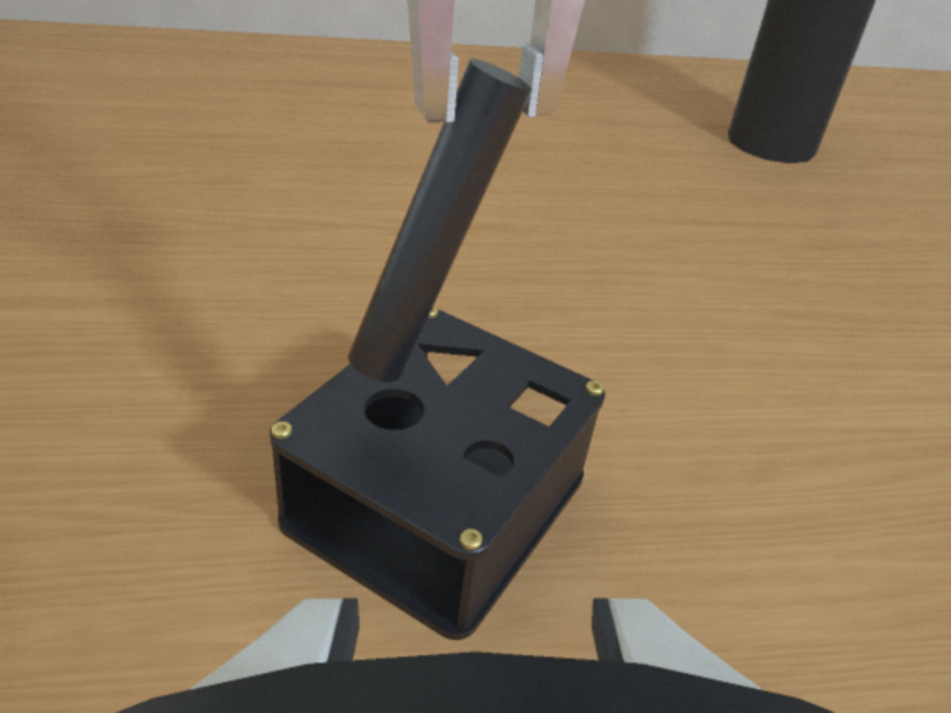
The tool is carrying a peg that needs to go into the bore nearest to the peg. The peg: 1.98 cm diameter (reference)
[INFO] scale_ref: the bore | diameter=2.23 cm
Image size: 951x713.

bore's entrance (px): [394, 408]
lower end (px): [375, 364]
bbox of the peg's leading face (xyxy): [347, 346, 402, 382]
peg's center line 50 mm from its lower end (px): [429, 239]
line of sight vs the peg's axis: 59.1°
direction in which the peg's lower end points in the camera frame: [-0.40, 0.79, 0.46]
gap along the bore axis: 24.4 mm
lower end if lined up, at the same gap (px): [396, 357]
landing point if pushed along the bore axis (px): [374, 415]
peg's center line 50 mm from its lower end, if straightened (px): [377, 238]
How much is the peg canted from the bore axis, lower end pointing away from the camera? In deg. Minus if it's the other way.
-7.6
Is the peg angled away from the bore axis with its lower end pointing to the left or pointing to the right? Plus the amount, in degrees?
left, 18.8°
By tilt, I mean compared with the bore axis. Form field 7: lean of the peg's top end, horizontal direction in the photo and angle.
Right, 18.8°
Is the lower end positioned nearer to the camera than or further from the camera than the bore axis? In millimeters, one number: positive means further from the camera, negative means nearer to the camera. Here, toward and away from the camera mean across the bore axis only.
-3.7
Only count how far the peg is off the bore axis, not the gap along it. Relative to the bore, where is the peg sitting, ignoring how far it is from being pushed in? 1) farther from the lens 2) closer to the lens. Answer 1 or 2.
2
